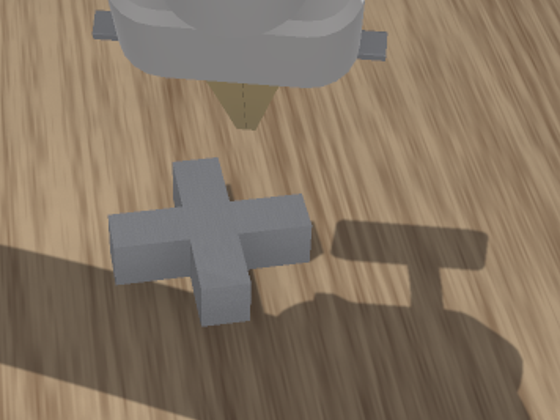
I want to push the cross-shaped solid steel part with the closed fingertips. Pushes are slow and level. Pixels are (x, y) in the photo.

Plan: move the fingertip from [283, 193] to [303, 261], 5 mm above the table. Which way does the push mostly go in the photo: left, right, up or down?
down

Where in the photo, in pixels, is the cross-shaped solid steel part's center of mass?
[209, 238]

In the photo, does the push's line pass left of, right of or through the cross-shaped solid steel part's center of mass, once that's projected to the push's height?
Right of it

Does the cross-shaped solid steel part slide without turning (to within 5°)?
No.
